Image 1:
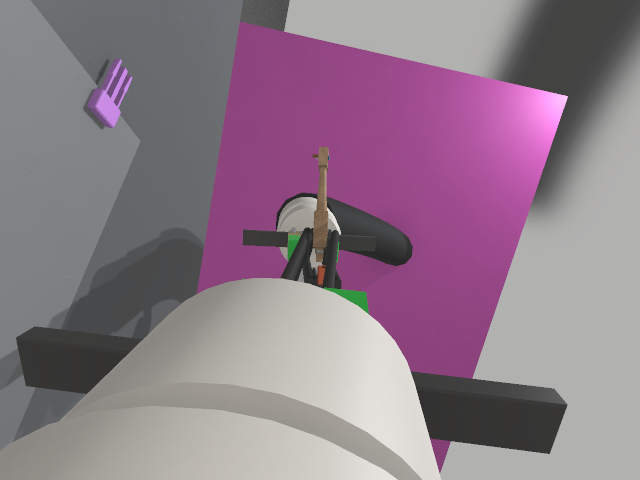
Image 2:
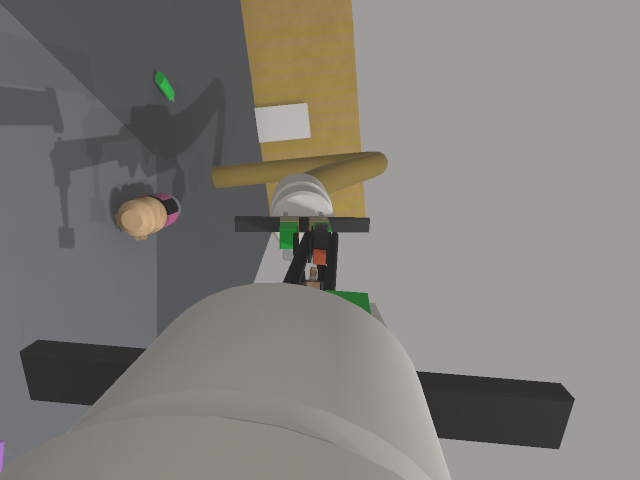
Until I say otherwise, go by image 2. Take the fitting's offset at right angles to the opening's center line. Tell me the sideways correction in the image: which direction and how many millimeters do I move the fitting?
Right, 4 mm
